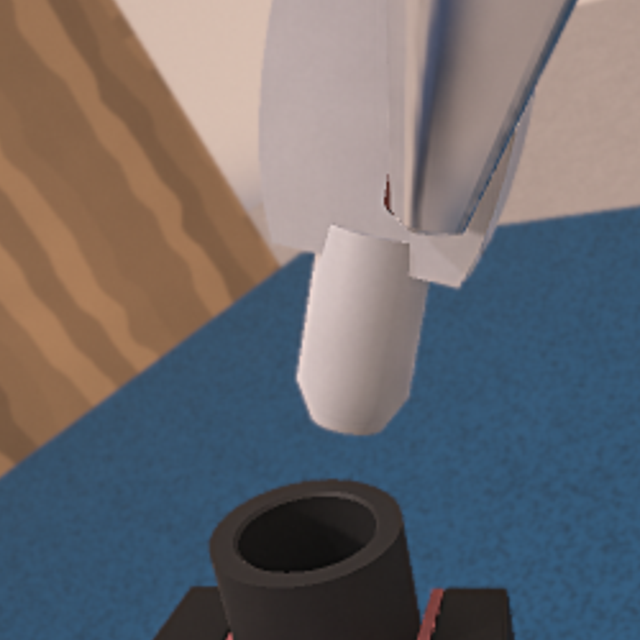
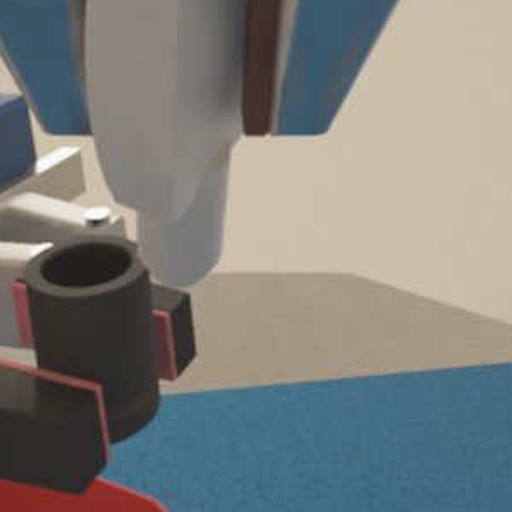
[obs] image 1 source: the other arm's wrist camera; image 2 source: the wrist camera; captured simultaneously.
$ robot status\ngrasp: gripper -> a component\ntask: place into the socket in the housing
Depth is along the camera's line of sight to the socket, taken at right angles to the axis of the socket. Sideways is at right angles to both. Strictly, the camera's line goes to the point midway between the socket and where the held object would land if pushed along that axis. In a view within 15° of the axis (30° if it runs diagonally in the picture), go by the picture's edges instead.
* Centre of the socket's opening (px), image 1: [307, 530]
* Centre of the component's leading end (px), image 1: [347, 421]
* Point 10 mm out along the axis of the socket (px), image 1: [285, 432]
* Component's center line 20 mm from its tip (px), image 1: [381, 216]
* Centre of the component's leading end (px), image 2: [178, 266]
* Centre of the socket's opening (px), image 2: [86, 263]
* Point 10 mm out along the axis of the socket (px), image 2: [78, 193]
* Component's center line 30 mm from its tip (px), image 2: [186, 58]
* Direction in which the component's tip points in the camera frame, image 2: [-0.03, 0.79, 0.61]
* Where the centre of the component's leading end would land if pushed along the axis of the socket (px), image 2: [180, 285]
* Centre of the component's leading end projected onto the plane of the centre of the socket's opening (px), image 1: [352, 445]
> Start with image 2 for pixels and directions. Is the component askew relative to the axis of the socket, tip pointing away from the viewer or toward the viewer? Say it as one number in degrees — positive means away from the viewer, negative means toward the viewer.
20
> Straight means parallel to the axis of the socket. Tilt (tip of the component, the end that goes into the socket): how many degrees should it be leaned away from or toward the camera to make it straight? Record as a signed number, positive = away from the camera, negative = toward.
-20°
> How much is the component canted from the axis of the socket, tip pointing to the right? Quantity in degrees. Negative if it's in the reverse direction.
-3
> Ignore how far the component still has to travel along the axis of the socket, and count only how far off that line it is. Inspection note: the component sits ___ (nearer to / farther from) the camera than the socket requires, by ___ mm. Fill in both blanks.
Nearer to, 8.3 mm
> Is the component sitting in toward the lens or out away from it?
in
